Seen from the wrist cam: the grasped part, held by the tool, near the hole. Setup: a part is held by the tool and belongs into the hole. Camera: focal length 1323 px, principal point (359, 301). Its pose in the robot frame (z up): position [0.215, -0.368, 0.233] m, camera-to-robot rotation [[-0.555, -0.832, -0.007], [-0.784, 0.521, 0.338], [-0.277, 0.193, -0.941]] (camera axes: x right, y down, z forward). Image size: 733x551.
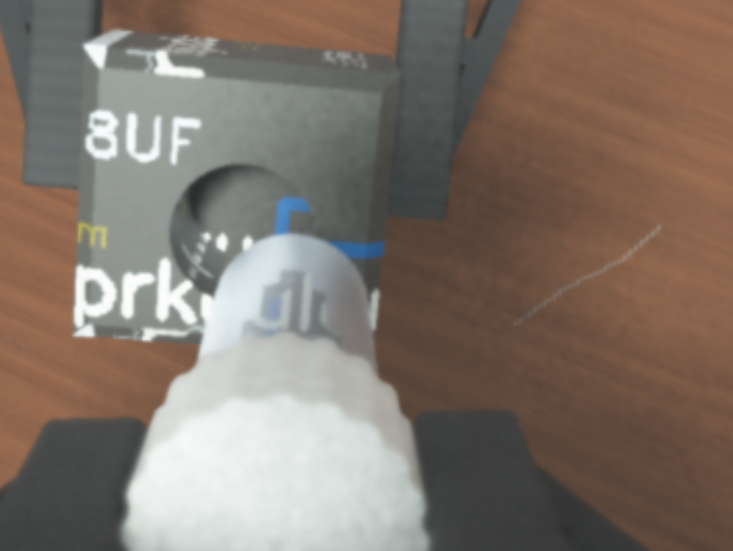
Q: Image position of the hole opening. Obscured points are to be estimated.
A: (242, 235)

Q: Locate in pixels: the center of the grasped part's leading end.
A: (292, 306)

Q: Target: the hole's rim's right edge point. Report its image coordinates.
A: (314, 235)

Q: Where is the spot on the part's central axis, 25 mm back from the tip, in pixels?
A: (286, 380)

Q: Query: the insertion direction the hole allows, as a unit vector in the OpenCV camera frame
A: [-0.03, -0.27, 0.96]

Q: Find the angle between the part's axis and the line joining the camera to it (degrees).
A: 16°

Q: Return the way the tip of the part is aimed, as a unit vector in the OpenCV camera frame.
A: [-0.03, -0.27, 0.96]

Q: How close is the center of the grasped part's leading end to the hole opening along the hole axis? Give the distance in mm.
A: Unclear from nearly end-on: probably 20 to 38 mm. A look from the side would settle it.

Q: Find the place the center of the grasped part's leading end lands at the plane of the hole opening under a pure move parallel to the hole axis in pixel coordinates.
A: (295, 257)

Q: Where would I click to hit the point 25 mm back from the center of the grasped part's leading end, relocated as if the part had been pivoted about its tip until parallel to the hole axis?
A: (286, 380)

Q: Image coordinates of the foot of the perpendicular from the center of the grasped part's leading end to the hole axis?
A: (230, 282)

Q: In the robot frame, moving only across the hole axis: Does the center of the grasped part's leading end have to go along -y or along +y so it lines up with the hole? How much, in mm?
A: +y, 3.5 mm

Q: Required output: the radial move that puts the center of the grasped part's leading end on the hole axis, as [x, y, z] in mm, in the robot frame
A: [6.0, 3.5, 2.3]

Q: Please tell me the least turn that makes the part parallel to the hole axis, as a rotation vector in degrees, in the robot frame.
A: [0, 0, 0]

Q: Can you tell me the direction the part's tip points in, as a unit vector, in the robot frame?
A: [0.24, 0.21, -0.95]

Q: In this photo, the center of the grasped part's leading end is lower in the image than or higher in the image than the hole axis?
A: Lower
